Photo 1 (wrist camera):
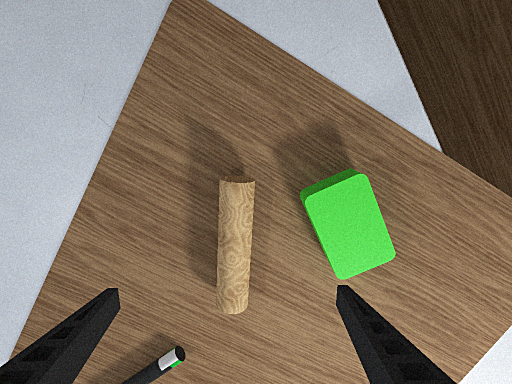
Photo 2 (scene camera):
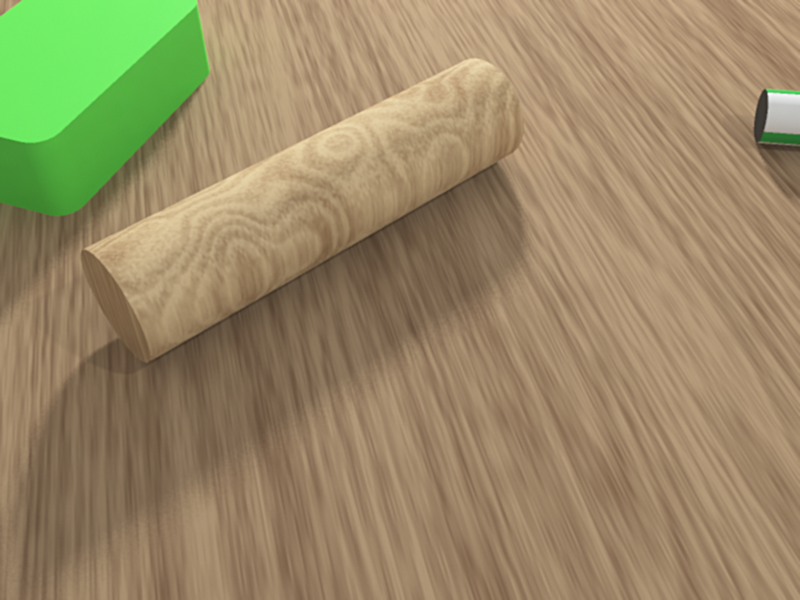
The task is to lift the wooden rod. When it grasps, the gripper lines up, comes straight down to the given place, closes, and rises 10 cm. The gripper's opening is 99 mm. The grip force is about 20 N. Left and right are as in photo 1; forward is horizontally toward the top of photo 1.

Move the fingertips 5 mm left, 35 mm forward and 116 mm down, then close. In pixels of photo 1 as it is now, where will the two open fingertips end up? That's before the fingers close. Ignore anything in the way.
(171, 175) and (292, 174)

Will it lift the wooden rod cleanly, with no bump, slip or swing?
No

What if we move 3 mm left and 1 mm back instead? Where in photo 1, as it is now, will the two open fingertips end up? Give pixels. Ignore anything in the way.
(113, 300) and (330, 297)

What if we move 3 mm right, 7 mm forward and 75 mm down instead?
(169, 225) and (310, 224)

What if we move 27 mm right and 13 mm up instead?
(170, 317) and (409, 313)
